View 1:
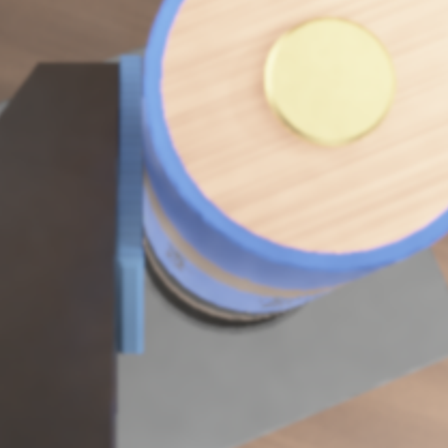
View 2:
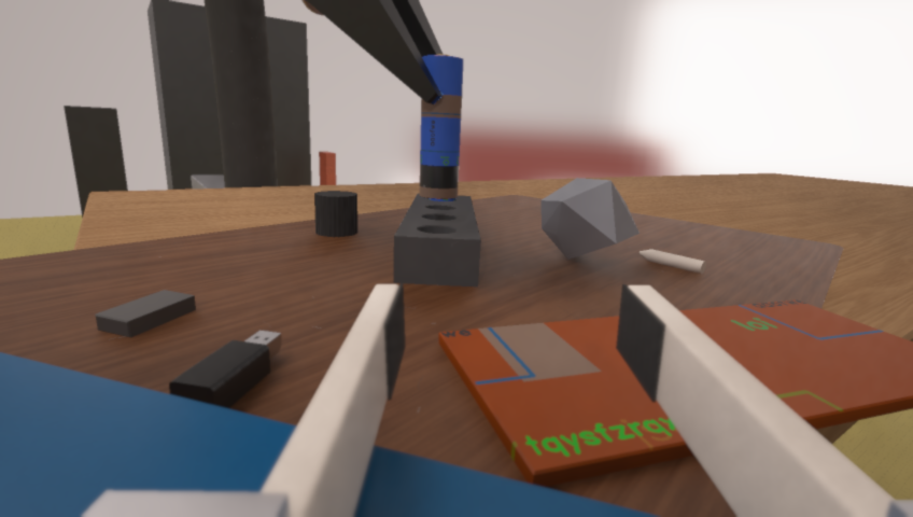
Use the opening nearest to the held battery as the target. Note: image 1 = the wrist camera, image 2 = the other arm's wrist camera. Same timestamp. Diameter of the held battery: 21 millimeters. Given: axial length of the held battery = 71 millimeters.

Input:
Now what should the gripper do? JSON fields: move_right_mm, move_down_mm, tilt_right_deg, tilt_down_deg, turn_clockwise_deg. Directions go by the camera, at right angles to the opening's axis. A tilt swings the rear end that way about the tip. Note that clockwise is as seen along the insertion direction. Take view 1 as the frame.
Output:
{"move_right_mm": -0.1, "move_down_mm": -0.1, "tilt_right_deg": 0, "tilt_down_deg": 0, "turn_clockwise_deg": 0}
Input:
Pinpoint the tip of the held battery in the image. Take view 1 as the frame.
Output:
(243, 212)
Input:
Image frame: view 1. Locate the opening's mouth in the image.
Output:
(232, 229)
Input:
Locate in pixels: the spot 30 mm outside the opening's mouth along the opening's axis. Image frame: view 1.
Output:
(250, 197)
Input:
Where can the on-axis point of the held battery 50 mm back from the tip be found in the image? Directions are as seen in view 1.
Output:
(293, 137)
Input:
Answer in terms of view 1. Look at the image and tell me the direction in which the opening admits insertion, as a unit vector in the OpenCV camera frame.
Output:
[0.01, 0.26, 0.97]
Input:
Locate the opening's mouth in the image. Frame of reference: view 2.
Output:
(437, 229)
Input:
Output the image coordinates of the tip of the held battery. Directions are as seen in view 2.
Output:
(438, 196)
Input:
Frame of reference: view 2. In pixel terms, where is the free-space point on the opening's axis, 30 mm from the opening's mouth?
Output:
(439, 174)
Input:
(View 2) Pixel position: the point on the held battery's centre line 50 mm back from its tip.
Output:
(441, 99)
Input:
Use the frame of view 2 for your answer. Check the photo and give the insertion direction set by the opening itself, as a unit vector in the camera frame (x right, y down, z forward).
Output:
[-0.05, 0.96, 0.27]
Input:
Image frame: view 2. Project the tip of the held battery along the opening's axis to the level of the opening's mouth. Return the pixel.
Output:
(437, 229)
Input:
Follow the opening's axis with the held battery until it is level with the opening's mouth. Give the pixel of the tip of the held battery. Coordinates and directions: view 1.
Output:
(233, 230)
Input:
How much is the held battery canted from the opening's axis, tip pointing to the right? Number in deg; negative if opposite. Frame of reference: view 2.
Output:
0
